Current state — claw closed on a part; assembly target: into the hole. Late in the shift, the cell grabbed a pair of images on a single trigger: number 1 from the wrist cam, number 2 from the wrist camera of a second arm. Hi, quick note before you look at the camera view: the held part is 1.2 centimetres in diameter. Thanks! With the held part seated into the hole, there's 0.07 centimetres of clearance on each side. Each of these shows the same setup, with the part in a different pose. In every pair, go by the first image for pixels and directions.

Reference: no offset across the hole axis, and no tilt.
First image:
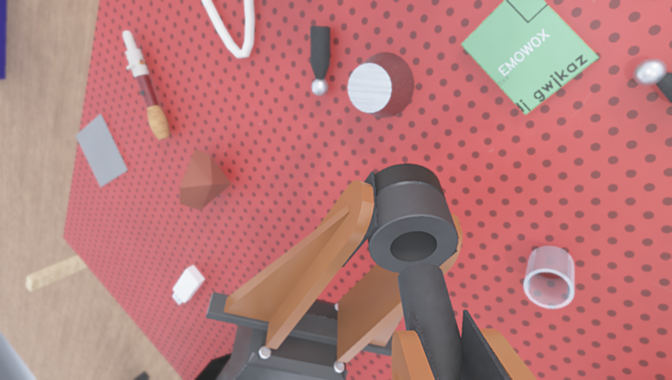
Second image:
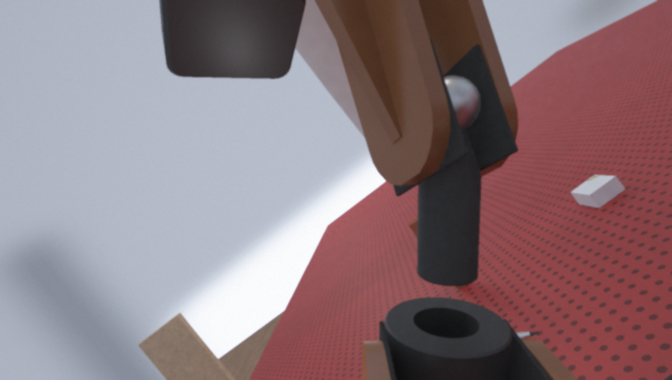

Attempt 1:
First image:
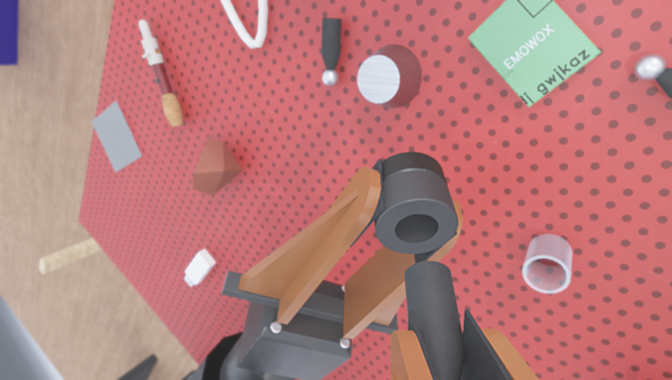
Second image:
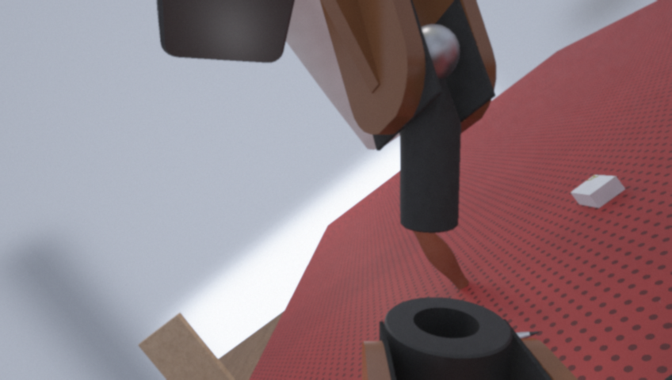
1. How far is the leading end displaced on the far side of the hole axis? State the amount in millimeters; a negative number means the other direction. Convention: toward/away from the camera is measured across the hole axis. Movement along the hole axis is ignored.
-5.1

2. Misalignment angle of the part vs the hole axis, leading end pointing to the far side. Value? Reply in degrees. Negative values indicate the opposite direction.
-2.0

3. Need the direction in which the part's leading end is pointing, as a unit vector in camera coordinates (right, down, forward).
[0.05, -0.71, 0.70]

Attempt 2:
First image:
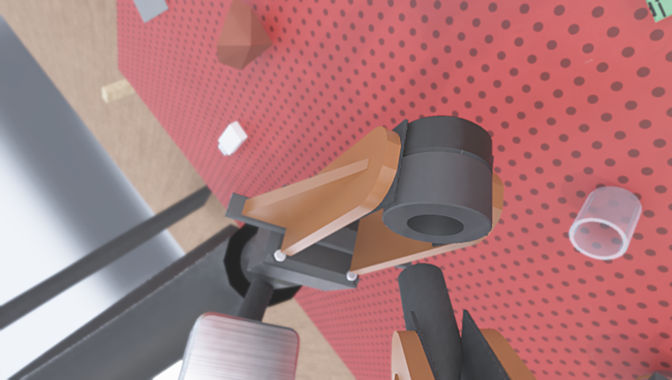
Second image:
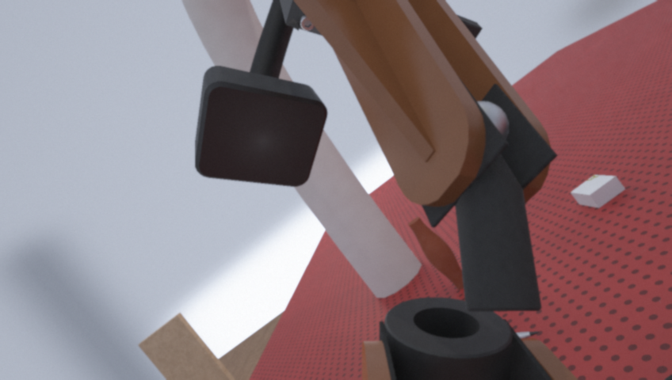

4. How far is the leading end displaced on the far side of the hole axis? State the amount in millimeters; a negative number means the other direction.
14.6

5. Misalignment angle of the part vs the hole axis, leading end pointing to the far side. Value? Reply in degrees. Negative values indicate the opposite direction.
21.8

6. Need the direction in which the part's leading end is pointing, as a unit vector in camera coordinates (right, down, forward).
[-0.02, -0.66, 0.75]

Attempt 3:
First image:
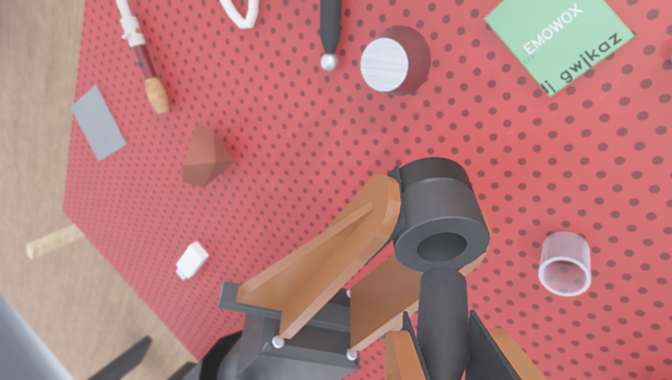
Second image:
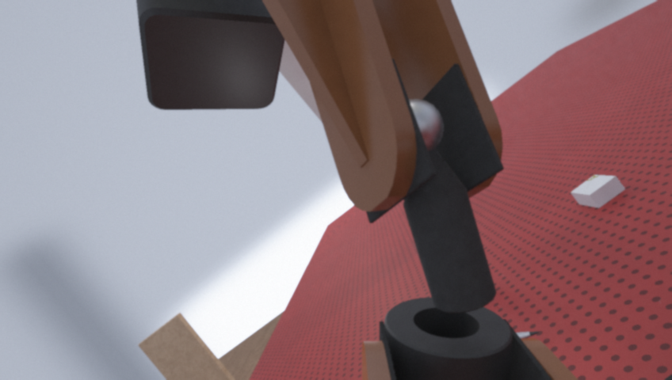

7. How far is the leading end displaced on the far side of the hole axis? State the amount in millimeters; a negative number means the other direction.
5.0

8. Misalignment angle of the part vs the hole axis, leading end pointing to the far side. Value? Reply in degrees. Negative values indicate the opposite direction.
13.6

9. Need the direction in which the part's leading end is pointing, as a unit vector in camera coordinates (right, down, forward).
[0.23, -0.58, 0.78]
